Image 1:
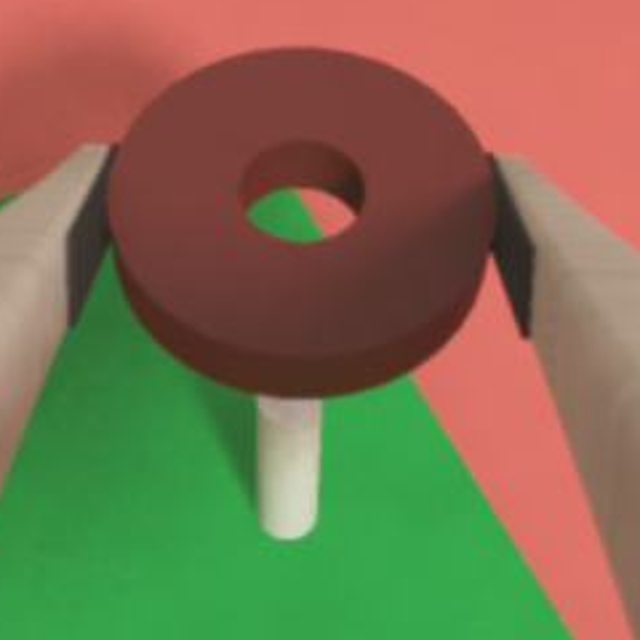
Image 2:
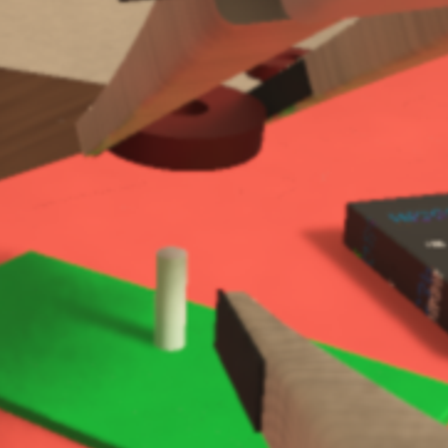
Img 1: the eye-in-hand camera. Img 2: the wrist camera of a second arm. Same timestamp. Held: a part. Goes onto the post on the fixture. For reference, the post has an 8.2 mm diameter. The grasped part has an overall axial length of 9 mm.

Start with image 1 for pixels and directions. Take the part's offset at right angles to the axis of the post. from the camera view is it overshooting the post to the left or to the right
to the right

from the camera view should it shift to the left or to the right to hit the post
to the left

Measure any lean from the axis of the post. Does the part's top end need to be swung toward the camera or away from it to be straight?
The top end needs to be swung away from the camera.
